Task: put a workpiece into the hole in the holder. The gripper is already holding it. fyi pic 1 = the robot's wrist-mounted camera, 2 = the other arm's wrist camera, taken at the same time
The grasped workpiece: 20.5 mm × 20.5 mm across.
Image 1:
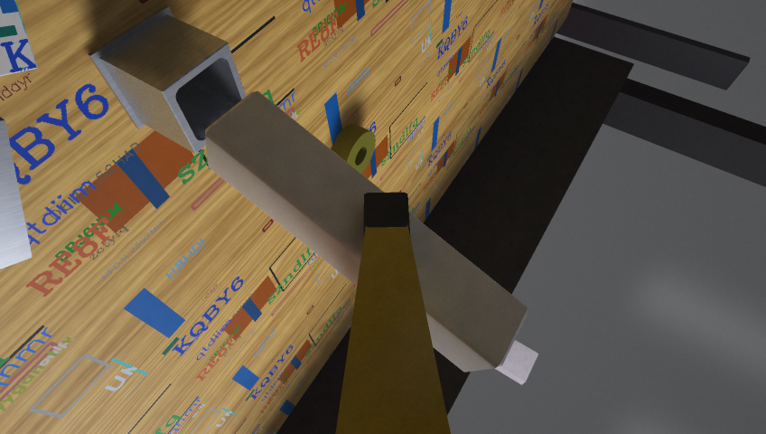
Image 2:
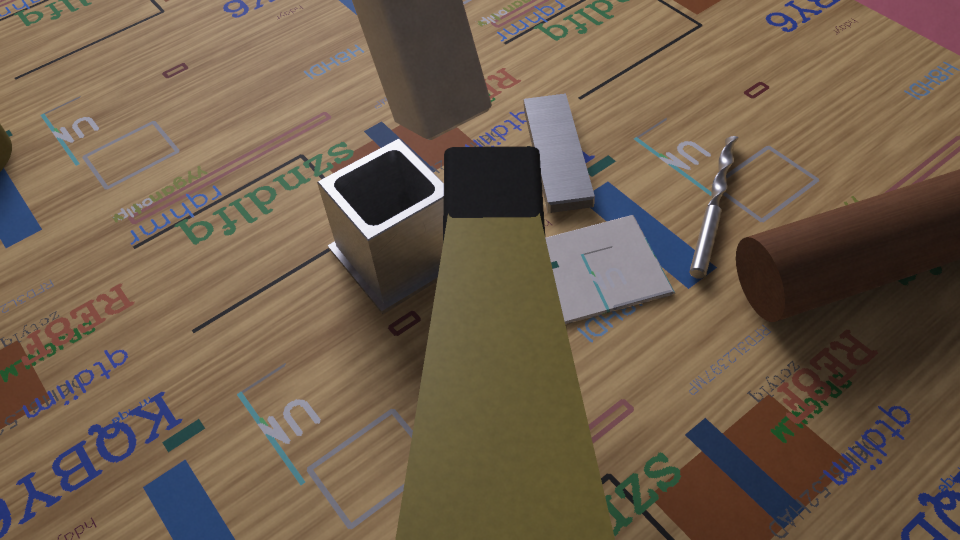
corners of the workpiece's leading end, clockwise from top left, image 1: [204, 129], [252, 91], [250, 126], [208, 162]
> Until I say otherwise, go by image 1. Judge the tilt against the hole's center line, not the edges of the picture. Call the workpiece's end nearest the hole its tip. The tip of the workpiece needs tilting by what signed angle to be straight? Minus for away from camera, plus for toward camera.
-18°
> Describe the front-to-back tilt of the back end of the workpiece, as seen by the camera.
Leaning away from the camera
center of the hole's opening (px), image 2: [384, 186]
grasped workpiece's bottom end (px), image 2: [443, 117]
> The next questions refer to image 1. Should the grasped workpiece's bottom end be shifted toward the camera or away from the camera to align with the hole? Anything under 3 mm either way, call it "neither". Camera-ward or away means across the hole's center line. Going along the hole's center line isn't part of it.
away
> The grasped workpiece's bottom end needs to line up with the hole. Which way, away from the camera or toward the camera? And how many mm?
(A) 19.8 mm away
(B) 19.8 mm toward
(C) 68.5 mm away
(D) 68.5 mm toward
A
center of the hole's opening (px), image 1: [211, 100]
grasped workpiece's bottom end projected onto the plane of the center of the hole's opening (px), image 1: [161, 91]
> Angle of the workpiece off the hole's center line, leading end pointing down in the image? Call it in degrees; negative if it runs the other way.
-11
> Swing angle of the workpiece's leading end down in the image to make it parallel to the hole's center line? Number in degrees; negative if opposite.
11
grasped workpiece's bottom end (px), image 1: [229, 127]
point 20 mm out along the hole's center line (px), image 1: [254, 122]
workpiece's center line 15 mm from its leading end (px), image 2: [426, 64]
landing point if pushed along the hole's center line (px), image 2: [452, 191]
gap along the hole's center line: 28.8 mm
